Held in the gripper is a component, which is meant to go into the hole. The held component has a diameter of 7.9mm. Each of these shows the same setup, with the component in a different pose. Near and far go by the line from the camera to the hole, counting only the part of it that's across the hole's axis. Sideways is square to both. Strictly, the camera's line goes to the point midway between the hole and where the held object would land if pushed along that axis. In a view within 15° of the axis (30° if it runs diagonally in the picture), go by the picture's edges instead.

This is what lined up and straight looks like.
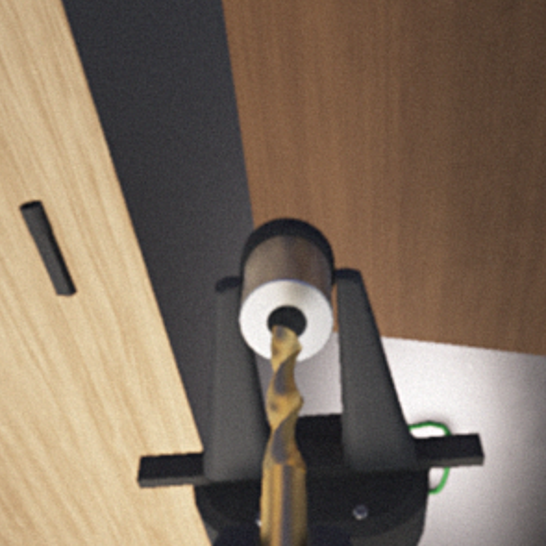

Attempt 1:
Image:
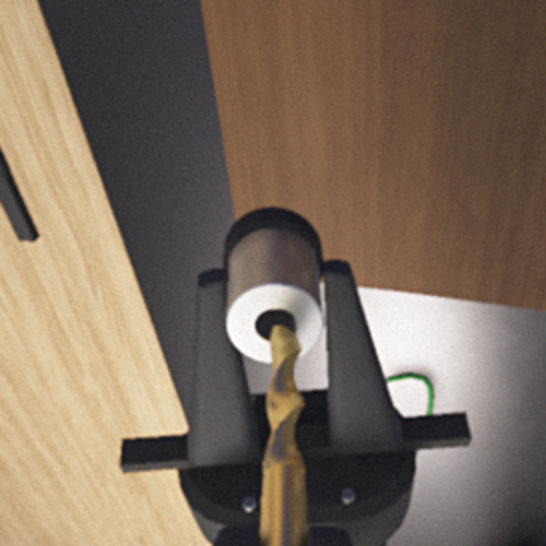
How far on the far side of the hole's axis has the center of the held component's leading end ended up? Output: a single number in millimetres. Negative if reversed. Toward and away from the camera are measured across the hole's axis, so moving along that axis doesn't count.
2.4

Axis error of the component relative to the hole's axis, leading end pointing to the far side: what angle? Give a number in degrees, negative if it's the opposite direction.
6

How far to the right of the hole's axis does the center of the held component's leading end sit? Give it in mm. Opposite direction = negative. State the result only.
2.6

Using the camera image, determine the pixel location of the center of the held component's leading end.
(286, 336)

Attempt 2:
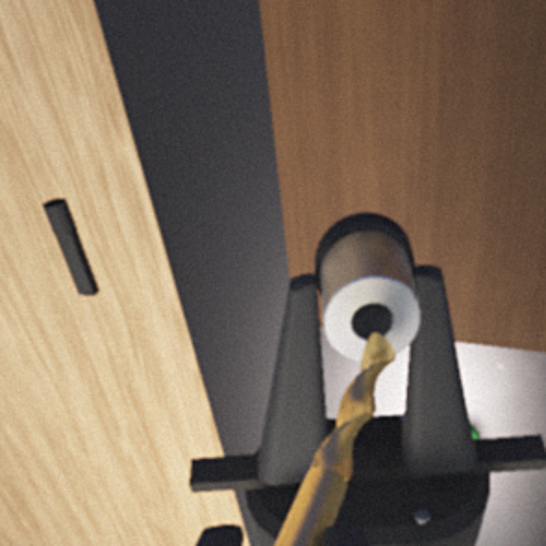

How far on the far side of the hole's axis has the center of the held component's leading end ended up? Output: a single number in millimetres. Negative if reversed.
4.9

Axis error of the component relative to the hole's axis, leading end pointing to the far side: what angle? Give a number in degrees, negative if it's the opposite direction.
4

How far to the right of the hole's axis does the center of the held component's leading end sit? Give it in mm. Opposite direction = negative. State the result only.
1.8

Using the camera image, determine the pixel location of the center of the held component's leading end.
(383, 345)

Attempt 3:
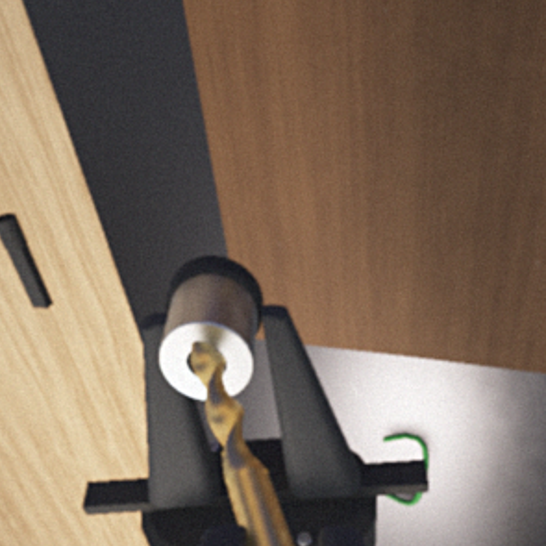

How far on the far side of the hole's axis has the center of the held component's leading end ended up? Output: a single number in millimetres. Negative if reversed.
-4.8

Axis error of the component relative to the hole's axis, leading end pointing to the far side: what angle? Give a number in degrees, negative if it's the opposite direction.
6

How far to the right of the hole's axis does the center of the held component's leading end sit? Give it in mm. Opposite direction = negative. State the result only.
-0.8

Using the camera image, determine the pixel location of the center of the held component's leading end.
(205, 350)

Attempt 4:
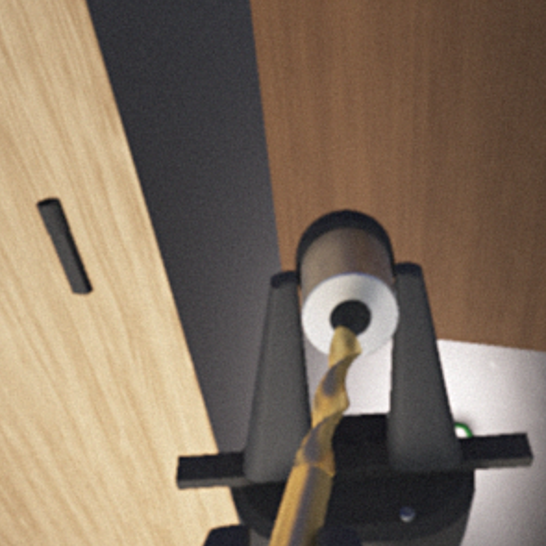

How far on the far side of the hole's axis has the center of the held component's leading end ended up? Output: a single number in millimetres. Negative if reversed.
3.8

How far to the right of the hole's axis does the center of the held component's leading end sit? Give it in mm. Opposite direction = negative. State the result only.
-0.9

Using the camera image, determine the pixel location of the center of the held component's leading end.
(348, 338)

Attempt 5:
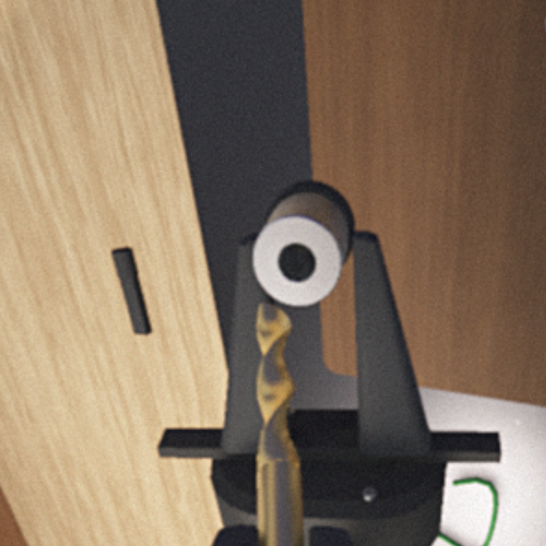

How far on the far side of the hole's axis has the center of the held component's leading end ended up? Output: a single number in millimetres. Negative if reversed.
3.9

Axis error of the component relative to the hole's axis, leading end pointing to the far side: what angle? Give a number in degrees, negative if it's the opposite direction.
-9

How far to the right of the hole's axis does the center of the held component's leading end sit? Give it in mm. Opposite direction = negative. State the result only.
-0.3

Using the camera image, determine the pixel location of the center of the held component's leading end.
(273, 313)

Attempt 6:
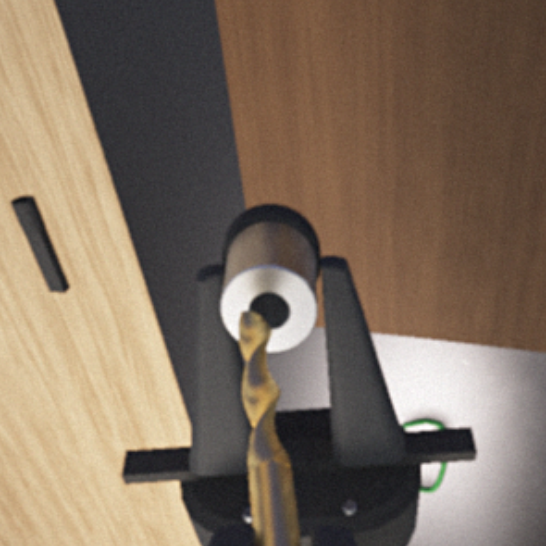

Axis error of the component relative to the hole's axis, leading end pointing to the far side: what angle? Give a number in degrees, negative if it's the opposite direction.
-3

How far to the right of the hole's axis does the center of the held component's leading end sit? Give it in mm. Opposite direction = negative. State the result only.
-3.4

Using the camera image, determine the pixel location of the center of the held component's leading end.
(254, 320)
